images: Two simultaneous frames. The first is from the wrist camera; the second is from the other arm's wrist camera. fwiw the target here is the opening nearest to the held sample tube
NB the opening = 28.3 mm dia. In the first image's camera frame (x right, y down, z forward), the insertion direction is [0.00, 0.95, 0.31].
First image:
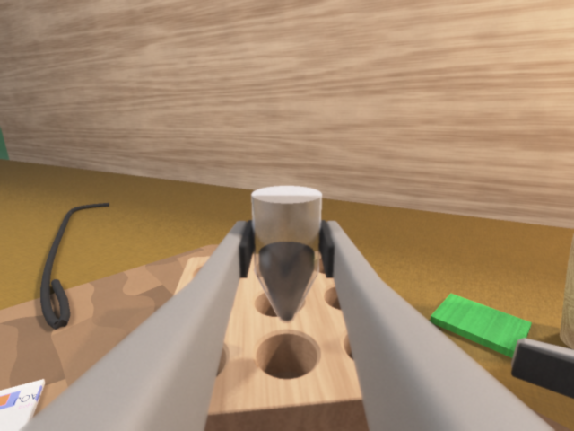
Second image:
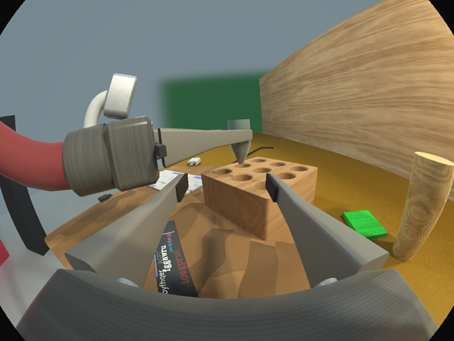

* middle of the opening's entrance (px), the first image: x=286, y=351
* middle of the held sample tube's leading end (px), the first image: x=286, y=318
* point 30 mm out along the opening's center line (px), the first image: x=286, y=294
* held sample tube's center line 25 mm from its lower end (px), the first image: x=286, y=267
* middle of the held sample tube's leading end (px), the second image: x=241, y=164
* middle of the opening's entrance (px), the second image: x=241, y=177
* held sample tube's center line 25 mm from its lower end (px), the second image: x=240, y=144
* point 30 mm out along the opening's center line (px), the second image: x=240, y=154
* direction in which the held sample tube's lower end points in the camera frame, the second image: [0.07, 0.95, 0.29]
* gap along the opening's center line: 17.6 mm
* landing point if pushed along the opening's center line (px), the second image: x=241, y=176
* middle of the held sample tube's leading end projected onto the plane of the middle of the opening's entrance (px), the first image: x=286, y=351
